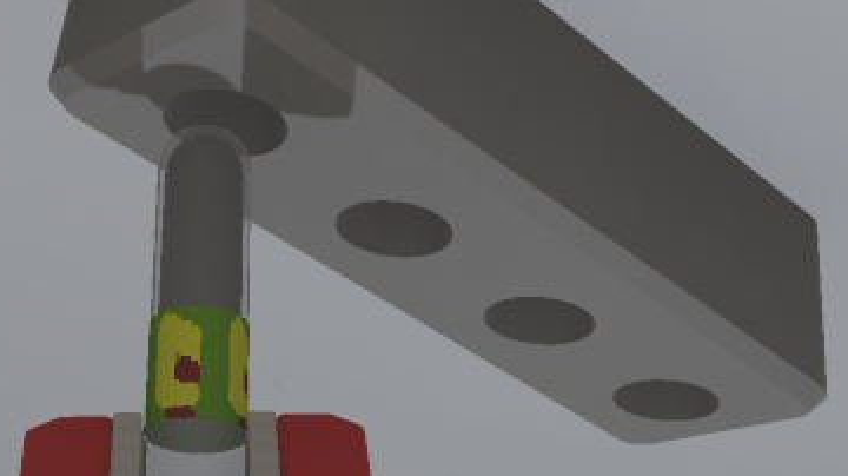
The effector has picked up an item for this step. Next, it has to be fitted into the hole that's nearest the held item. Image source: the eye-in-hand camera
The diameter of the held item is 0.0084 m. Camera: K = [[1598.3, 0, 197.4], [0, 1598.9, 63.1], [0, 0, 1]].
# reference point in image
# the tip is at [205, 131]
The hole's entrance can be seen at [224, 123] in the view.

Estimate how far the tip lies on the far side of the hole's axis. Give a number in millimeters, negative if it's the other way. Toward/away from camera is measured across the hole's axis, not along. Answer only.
-2
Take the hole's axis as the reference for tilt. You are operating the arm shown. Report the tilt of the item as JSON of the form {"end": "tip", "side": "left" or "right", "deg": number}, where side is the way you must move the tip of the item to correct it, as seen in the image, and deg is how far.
{"end": "tip", "side": "right", "deg": 7}
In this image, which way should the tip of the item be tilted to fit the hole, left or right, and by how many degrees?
Right, 7 degrees
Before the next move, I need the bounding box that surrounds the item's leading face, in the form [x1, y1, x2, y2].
[184, 120, 226, 142]
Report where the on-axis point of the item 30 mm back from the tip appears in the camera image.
[195, 448]
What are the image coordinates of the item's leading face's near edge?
[207, 120]
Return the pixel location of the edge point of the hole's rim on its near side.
[231, 90]
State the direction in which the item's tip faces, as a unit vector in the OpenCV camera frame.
[0.03, -0.84, 0.54]
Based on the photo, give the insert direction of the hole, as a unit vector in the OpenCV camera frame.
[0.16, -0.83, 0.54]
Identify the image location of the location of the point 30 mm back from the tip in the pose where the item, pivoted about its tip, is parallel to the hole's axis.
[148, 444]
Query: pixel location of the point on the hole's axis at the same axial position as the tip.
[220, 147]
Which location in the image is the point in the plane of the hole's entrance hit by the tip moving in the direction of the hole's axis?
[210, 107]
